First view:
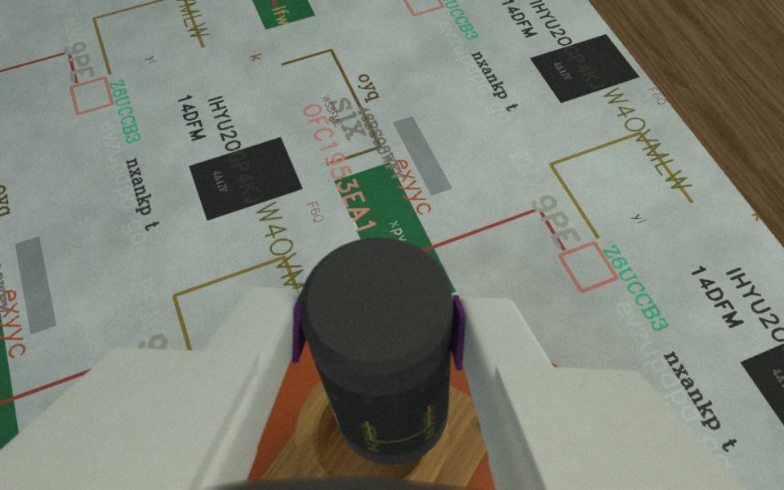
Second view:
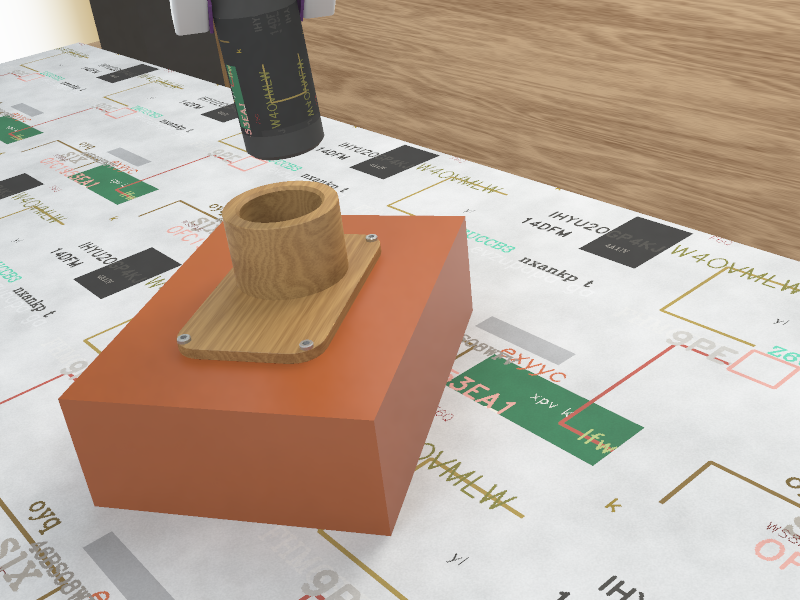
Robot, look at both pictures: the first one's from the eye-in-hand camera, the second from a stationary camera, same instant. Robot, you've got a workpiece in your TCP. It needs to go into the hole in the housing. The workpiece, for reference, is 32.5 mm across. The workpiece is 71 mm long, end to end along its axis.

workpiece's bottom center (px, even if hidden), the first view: (392, 410)
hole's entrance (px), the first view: (372, 432)
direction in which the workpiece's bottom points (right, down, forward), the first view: [0.05, 0.52, 0.85]
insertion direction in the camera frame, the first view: [0.00, 0.51, 0.86]
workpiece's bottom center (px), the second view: (286, 146)
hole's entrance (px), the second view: (280, 203)
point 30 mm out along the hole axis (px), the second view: (267, 135)
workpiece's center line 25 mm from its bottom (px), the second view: (272, 87)
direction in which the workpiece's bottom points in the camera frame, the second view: [0.16, 0.86, 0.48]
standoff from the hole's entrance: 24.0 mm
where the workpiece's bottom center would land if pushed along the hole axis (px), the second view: (295, 200)
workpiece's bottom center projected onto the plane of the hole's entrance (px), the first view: (392, 434)
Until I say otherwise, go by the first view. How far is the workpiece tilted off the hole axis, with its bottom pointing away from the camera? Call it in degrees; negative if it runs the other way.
-1
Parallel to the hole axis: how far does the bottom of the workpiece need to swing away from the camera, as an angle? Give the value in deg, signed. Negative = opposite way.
1
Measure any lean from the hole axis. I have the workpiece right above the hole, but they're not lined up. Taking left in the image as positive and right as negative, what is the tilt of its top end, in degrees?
3°
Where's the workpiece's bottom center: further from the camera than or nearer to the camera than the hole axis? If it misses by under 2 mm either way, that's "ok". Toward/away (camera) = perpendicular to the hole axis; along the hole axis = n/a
ok
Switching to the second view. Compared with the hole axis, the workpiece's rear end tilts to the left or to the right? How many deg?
3° left
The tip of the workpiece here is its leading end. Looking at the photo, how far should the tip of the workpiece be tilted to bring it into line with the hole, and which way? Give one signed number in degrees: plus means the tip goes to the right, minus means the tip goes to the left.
-3°
